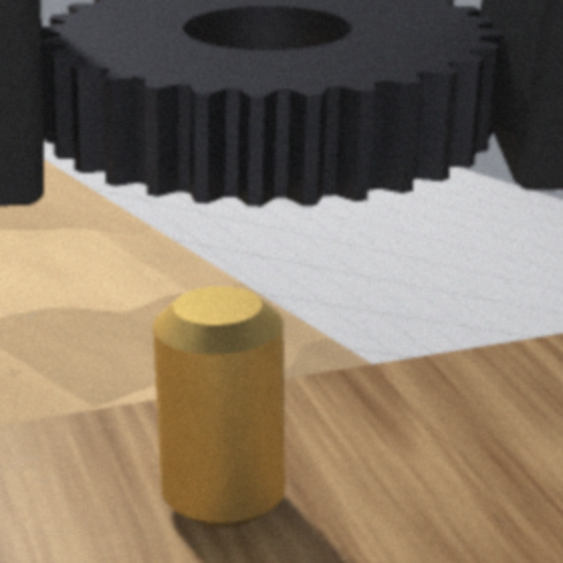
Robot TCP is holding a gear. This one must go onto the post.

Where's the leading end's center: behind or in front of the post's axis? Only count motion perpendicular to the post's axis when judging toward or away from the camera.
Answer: in front
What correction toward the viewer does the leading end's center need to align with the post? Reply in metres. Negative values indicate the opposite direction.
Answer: -0.017
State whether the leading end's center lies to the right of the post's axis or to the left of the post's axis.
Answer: right
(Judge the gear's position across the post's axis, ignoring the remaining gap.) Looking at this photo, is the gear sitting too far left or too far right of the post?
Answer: It's sitting too far right.
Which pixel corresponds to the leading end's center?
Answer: (264,126)
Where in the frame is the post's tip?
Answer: (217,305)
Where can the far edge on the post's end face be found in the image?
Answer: (217,286)
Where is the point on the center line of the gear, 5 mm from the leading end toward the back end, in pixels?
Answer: (266,62)
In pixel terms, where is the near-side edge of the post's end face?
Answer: (217,324)
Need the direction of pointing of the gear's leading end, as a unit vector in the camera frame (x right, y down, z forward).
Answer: [0.03, 0.89, 0.45]
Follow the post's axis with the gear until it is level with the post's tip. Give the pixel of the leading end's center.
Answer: (268,391)
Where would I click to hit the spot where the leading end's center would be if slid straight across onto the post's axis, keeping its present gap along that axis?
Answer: (209,63)
